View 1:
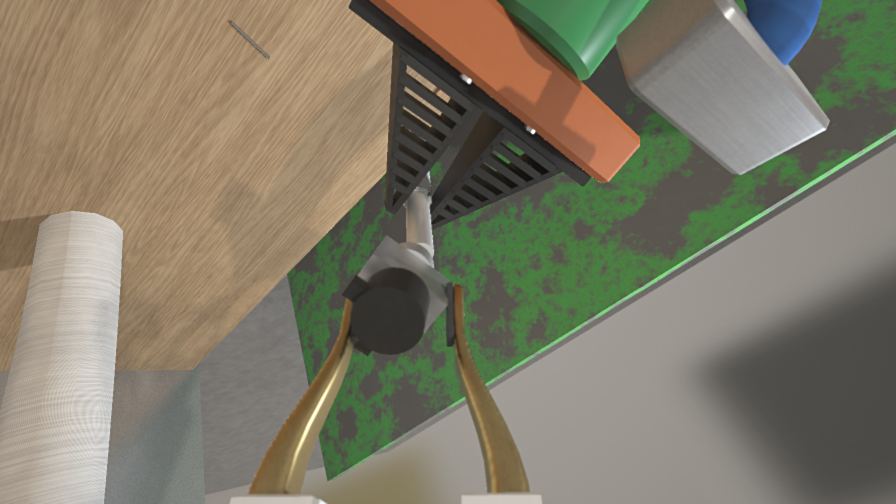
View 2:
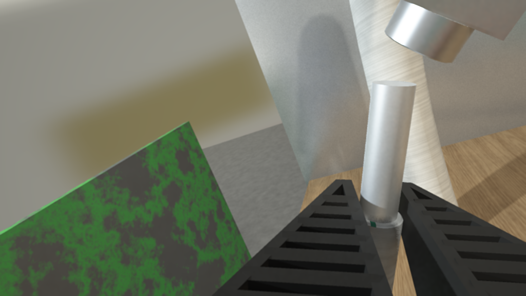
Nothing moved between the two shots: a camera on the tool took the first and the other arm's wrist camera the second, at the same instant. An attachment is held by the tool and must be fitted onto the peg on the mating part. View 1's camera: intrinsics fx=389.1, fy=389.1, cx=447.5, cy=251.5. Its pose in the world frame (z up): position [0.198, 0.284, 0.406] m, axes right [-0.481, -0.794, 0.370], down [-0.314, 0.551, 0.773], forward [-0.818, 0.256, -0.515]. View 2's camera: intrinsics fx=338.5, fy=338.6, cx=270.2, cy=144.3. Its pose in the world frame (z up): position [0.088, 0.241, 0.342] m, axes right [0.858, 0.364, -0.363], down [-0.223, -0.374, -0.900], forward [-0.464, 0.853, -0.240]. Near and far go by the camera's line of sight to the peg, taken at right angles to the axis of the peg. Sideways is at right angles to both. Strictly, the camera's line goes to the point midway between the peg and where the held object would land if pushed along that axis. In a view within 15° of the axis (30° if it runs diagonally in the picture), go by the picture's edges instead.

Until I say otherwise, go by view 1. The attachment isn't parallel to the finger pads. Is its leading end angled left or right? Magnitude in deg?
3 degrees right
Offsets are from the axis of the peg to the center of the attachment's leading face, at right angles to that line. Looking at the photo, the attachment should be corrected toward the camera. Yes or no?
No
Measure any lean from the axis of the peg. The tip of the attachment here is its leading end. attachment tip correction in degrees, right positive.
-8
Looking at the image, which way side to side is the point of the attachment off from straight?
Right
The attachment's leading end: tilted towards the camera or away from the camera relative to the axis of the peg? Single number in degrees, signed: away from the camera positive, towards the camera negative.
23
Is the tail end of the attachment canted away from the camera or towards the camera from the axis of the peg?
Towards
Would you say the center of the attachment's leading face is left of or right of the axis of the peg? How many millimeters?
4 mm left
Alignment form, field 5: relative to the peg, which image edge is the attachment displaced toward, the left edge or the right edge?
Left edge
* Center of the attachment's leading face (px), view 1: (409, 265)
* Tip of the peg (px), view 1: (420, 253)
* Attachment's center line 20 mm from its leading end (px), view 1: (401, 286)
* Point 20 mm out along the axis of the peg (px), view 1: (422, 290)
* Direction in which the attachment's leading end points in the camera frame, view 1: [0.04, -0.31, 0.95]
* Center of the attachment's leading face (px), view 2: (417, 46)
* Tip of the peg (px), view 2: (393, 83)
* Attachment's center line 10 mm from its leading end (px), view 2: (441, 6)
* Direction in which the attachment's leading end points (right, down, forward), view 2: [-0.32, 0.78, 0.53]
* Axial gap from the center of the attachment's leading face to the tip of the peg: 9 mm
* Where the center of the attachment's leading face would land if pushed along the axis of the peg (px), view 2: (412, 83)
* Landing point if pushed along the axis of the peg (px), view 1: (409, 249)
